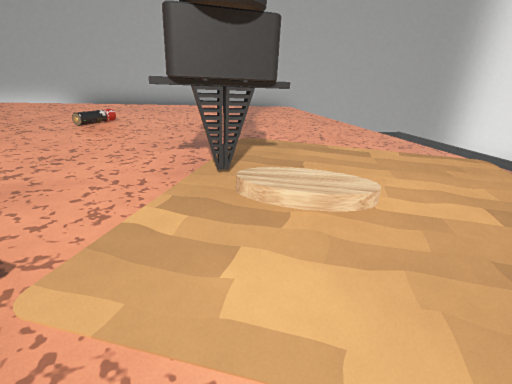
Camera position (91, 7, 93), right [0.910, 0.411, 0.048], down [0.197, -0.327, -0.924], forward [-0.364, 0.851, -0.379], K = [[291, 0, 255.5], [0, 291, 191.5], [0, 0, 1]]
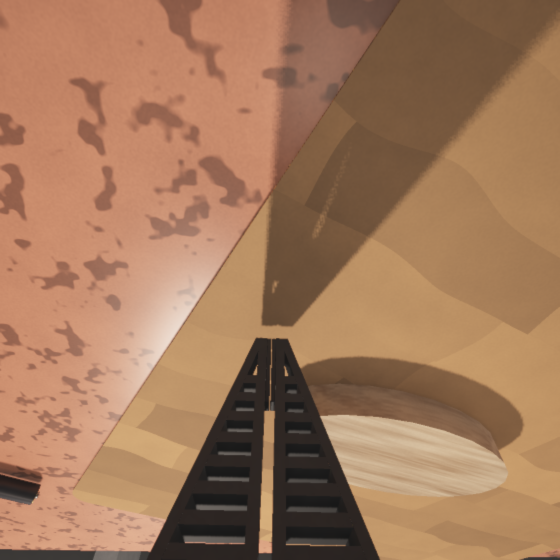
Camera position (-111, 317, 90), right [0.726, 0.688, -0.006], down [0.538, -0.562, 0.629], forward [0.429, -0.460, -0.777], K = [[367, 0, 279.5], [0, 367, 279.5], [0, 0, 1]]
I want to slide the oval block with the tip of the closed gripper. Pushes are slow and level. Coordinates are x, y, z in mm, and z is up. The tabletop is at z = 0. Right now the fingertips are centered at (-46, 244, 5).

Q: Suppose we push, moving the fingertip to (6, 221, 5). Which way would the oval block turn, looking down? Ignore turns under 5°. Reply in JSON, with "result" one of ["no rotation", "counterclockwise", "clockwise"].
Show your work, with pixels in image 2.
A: The push goes from (271, 343) to (325, 423).
In image 2, it goes mostly down.
The center of mass is at (394, 446). Projected to the push's height, it's at (393, 441).
The push's line passes left of the center of mass.
Pushing down, left of the center of mass, turns it counterclockwise.
Answer: {"result": "counterclockwise"}

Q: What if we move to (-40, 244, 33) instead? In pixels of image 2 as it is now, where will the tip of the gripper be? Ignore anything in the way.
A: (284, 425)
